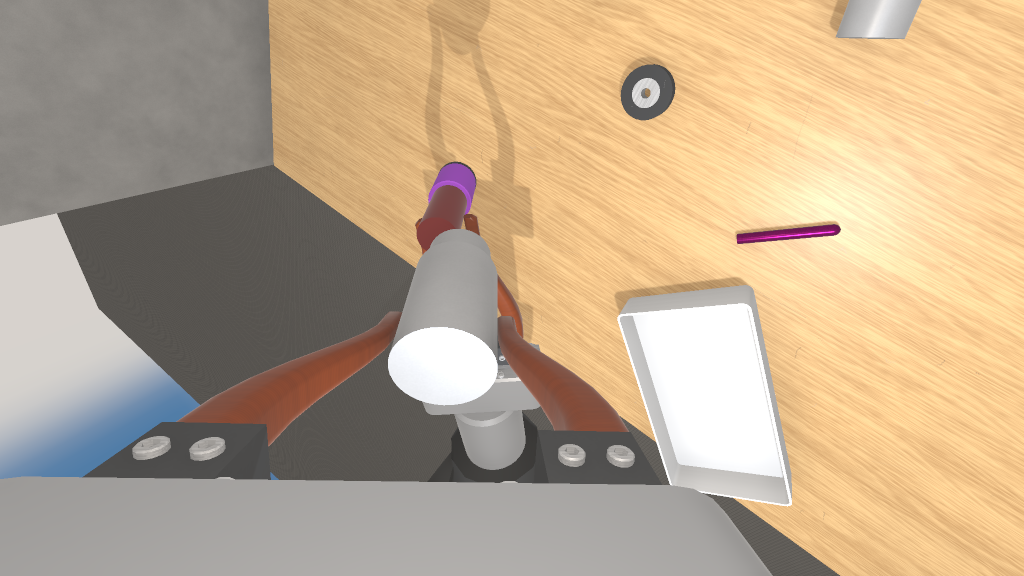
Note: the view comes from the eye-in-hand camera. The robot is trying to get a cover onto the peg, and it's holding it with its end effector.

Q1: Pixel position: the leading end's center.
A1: (460, 256)
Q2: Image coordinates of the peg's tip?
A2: (437, 236)
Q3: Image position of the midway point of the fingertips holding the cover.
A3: (451, 319)
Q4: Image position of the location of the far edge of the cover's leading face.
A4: (452, 280)
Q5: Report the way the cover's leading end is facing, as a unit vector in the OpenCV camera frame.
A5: [-0.03, -0.56, 0.82]
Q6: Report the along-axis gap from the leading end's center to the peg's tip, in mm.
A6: 2.4 mm
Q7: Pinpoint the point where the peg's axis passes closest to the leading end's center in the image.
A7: (436, 238)
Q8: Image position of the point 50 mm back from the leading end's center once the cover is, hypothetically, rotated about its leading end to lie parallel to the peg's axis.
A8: (445, 318)
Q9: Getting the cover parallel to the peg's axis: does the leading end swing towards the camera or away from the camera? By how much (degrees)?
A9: 0°
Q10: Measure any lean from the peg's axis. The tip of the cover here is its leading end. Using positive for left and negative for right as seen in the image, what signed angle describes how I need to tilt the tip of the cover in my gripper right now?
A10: -2°
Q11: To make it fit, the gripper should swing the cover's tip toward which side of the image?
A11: Right
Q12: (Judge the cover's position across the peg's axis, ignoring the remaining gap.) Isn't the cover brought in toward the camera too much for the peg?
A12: No
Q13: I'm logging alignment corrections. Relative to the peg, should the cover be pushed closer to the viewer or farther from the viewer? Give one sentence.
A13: It should be pushed closer to the viewer.
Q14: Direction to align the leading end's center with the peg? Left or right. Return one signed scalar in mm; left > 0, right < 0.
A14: +13.2
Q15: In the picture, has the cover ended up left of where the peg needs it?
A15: No
